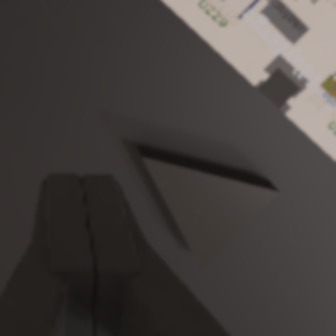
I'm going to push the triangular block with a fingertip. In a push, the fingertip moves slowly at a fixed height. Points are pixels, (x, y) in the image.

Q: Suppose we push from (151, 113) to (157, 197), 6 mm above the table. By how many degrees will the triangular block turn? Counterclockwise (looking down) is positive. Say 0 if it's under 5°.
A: 42
